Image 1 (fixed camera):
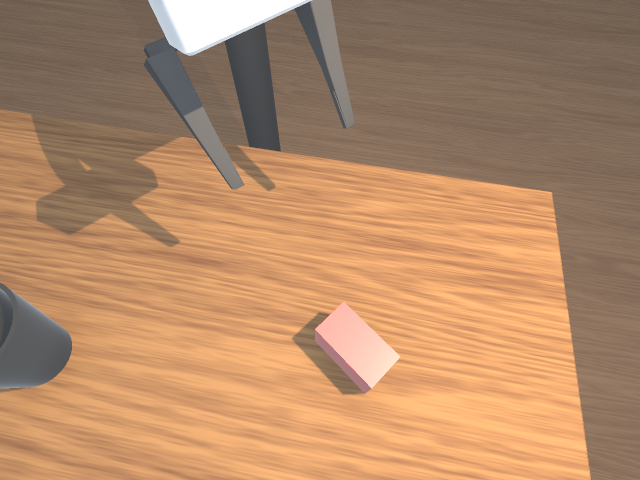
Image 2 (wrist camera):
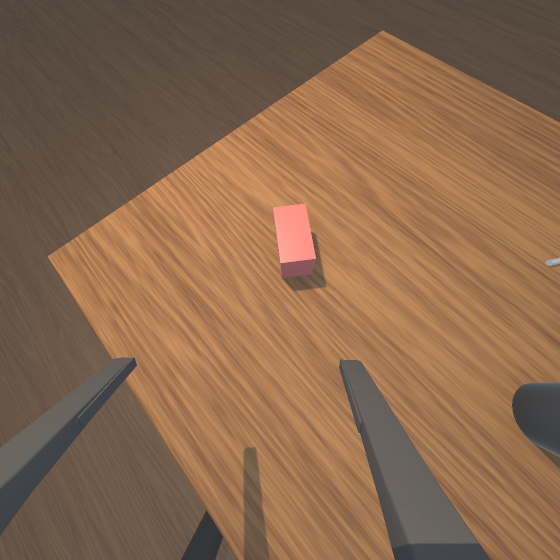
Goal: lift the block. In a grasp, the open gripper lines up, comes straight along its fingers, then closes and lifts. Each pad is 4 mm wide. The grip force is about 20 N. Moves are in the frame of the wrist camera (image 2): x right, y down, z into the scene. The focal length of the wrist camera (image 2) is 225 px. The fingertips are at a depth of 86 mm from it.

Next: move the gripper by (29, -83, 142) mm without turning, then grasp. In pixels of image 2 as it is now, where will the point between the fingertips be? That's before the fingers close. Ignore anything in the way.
(292, 229)

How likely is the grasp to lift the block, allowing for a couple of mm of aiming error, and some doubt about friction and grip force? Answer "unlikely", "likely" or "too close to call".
likely
